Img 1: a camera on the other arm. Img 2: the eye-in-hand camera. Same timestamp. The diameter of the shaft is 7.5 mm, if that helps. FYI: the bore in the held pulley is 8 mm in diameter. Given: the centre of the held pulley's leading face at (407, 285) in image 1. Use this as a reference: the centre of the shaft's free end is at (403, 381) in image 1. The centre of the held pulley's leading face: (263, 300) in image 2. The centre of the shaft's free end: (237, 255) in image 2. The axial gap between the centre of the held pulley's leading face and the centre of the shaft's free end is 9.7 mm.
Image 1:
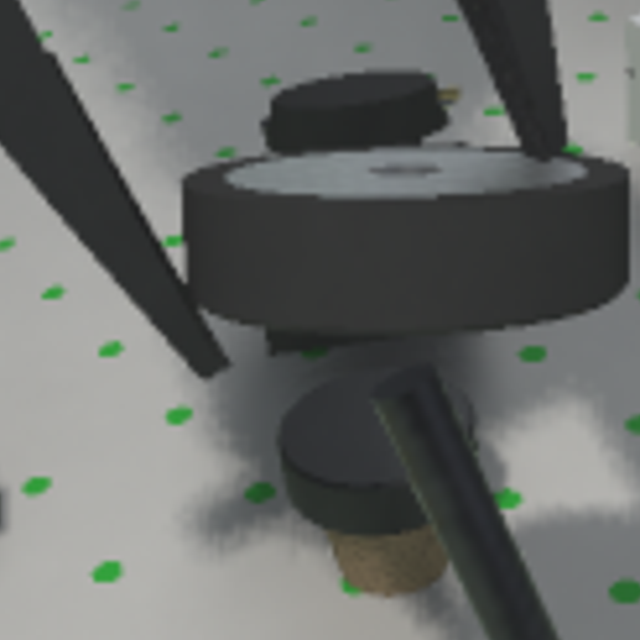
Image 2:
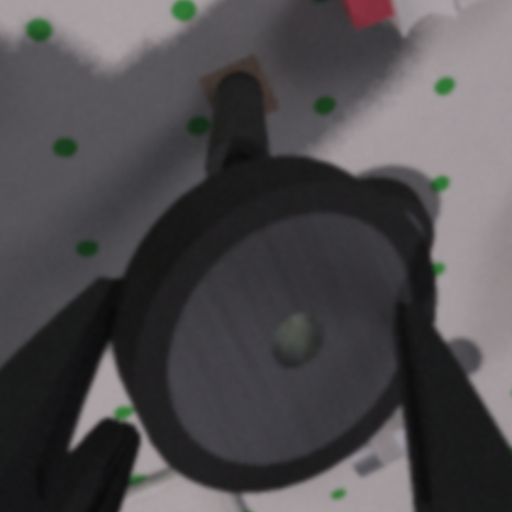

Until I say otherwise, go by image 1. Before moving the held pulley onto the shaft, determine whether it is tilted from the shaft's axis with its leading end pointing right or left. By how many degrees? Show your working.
Leading end at (407, 285)
10 mm back along its center line: (406, 187)
If it were straight, that would be at (368, 197)
The difference has a component of 38.7 px right
At about 10.03 px/mm, that's 38.7 / 10.03 = 3.9 mm
Its back end leans asin(3.9 / 10) = 23° that way, so its leading end points left
Answer: 23 degrees left
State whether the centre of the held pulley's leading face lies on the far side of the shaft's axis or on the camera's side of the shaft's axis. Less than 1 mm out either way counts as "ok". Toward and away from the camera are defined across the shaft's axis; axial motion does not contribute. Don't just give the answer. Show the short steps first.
Image 1: leading end at (407, 285), shaft at (403, 381)
Image 2: leading end at (263, 300), shaft at (237, 255)
Let g be the gap along the axis, d the offset away from image 1's camera, and s the offset to the right in image 1
s ≈ 4.4 mm
In image 1 it looks 8.6 mm out along the axis: 0.95 g + 0.32 d = 8.6
In image 2 it looks 6.4 mm out along the axis: 0.36 g - 0.89 d + 0.27 s = 6.4
Solving: g = 9.7 mm, d = -1.9 mm
Answer: Camera's side
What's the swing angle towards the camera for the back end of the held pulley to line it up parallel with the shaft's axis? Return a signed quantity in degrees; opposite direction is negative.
2
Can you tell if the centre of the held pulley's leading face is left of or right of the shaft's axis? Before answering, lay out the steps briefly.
Leading end at (407, 285), shaft at (403, 381)
Gap along the axis ≈ 9.7 mm
Pushed straight on, it lands at (444, 368)
Its miss has a component of 42.7 px right
Scale that way ≈ 9.6 px/mm
Offset = 42.7 / 9.6 = 4.4 mm
Answer: Right
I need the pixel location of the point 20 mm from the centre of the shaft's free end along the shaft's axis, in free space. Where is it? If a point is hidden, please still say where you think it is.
(324, 209)
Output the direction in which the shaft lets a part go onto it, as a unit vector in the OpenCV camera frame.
[0.35, 0.84, 0.42]
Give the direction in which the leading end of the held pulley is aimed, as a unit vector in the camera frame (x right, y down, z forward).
[-0.02, 0.95, 0.32]
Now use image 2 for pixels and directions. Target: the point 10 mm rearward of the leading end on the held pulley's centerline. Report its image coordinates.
(292, 334)
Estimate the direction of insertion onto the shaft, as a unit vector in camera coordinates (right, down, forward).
[-0.08, -0.14, 0.99]
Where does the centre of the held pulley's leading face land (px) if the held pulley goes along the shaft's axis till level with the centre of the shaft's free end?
(261, 274)
